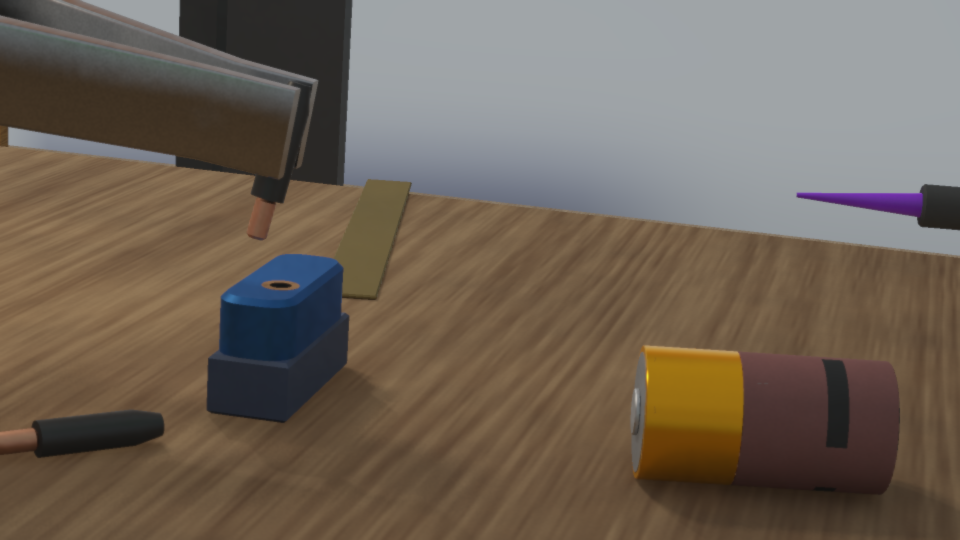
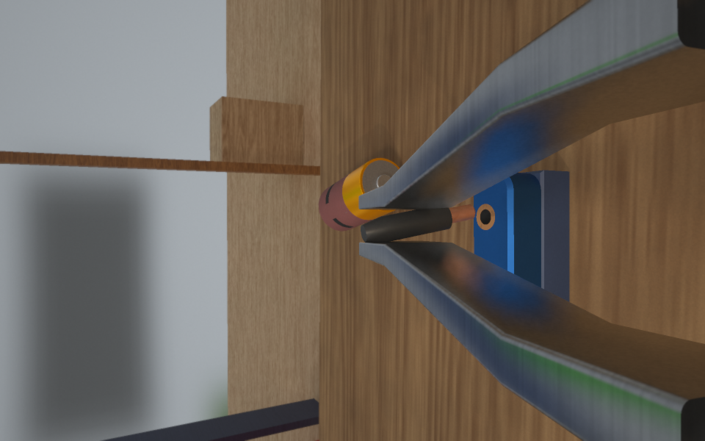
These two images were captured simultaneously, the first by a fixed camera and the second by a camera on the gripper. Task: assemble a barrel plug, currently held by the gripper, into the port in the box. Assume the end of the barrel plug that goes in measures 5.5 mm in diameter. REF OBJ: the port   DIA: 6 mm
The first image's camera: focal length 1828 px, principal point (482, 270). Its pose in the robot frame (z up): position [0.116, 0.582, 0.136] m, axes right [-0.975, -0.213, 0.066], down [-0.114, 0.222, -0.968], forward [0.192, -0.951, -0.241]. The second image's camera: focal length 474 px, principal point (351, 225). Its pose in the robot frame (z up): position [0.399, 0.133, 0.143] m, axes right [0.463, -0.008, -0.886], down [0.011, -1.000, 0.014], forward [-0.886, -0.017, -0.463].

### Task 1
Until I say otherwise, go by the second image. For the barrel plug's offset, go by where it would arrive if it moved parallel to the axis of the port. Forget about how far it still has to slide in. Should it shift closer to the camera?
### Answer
No
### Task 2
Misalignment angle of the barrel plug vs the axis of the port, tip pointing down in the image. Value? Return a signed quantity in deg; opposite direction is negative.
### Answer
-10
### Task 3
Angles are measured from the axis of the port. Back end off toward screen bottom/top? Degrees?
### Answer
Toward screen bottom, 10°
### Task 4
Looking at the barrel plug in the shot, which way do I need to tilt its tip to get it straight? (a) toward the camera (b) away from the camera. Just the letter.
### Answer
b
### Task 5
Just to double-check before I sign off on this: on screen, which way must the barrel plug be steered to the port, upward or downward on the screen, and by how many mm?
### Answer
Downward, 2.1 mm
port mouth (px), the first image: (280, 285)
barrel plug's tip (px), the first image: (255, 238)
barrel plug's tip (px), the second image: (472, 211)
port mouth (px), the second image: (485, 216)
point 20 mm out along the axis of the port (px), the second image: (444, 217)
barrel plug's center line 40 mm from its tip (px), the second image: (369, 232)
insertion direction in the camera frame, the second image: [0.89, -0.01, 0.46]
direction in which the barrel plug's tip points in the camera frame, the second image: [0.94, -0.19, 0.28]
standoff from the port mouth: 12.5 mm
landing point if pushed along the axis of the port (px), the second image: (498, 211)
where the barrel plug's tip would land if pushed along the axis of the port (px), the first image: (253, 284)
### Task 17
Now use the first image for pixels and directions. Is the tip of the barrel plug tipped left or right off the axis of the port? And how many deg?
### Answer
left, 14°
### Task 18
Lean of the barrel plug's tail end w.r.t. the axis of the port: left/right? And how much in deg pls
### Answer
right, 14°
